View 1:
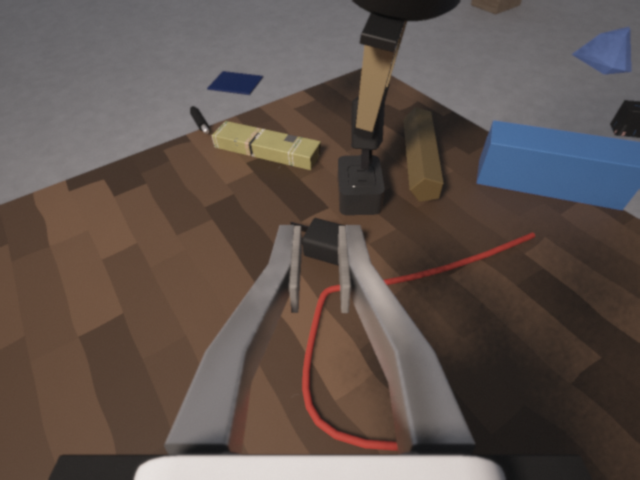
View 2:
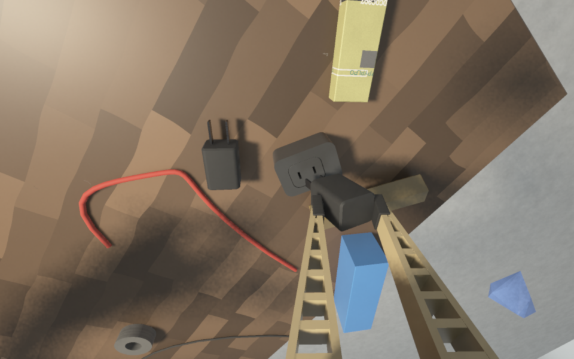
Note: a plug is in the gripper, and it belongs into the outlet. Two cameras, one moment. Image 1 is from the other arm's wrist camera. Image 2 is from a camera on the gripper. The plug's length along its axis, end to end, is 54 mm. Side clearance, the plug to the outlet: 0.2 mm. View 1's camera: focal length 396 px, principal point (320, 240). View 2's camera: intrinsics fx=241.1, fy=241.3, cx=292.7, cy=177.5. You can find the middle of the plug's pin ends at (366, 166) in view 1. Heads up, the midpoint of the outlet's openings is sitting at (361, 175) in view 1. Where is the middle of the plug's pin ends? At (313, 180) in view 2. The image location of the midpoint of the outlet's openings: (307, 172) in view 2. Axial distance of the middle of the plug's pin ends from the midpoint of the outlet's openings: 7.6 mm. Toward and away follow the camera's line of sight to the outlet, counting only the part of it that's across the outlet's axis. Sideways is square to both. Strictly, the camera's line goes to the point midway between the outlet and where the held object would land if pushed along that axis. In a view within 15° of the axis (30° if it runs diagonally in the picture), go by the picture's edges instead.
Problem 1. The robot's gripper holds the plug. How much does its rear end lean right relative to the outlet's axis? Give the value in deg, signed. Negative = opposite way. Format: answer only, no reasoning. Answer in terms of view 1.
-2
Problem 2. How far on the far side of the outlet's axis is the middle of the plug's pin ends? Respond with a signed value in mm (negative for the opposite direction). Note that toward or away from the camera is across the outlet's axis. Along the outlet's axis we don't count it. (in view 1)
+2.8
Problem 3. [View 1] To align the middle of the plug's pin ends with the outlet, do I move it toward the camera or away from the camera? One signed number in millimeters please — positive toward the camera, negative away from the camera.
+2.8
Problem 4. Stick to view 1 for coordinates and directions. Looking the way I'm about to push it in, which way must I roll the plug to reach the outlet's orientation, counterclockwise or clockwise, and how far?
Counterclockwise, 18°.
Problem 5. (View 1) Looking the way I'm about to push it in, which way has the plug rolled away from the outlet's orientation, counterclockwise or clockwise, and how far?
Clockwise, 18°.
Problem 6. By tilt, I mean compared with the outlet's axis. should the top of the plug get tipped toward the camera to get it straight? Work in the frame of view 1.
yes
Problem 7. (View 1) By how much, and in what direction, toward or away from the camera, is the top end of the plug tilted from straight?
19° away from the camera
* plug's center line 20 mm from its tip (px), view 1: (367, 142)
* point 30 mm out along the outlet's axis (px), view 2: (314, 193)
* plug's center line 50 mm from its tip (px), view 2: (353, 209)
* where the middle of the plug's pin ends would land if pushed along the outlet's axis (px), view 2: (311, 175)
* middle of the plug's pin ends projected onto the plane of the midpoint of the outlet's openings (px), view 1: (366, 173)
